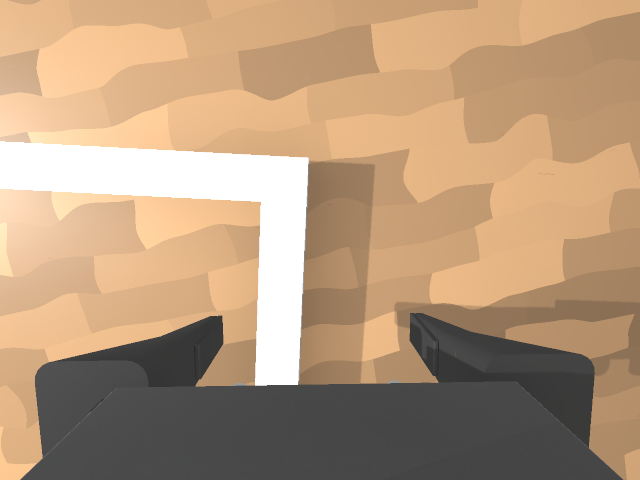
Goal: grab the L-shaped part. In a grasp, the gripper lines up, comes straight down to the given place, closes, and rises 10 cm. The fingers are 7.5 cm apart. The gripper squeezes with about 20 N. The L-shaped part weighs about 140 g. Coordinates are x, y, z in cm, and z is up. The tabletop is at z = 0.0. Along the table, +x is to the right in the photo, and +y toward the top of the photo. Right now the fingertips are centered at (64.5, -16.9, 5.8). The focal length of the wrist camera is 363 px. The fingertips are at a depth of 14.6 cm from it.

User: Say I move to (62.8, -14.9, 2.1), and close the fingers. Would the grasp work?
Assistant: Yes

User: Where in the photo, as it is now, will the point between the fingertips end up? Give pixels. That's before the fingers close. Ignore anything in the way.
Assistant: (281, 264)
